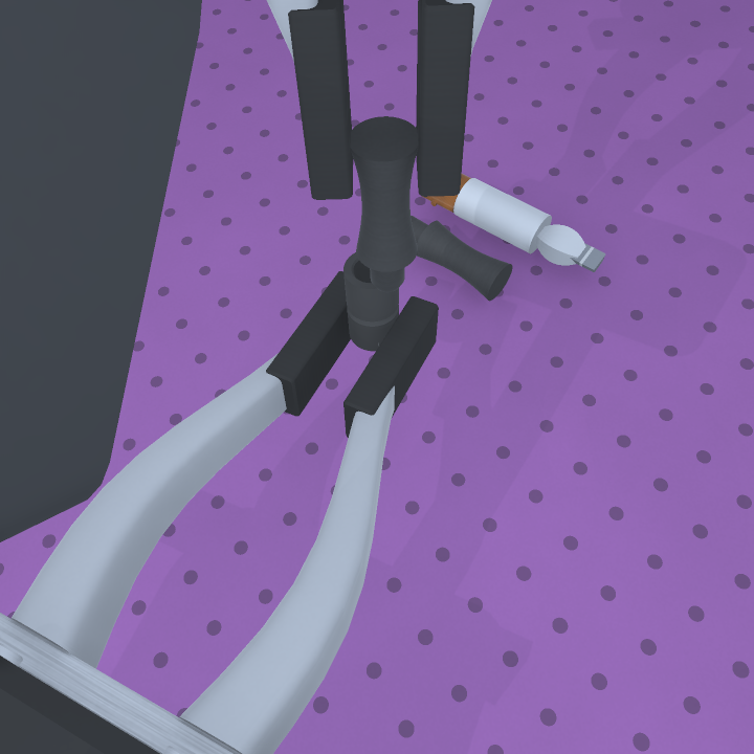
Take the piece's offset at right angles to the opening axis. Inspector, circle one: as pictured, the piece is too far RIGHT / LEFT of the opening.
Right
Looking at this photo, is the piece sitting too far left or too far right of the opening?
It's sitting too far right.
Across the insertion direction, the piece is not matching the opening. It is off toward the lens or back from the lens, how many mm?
Toward the lens, 4.5 mm.
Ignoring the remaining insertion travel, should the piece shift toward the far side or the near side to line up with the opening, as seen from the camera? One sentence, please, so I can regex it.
It should shift toward the far side.
